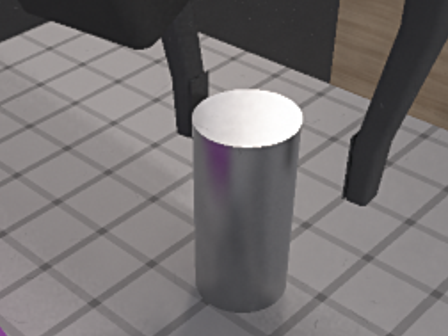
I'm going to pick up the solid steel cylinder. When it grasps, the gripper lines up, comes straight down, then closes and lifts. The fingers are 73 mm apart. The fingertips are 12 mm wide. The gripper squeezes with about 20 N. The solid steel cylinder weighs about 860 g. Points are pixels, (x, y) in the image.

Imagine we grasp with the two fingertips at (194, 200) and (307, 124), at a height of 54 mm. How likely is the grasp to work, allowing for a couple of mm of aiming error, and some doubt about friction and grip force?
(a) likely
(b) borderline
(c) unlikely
b
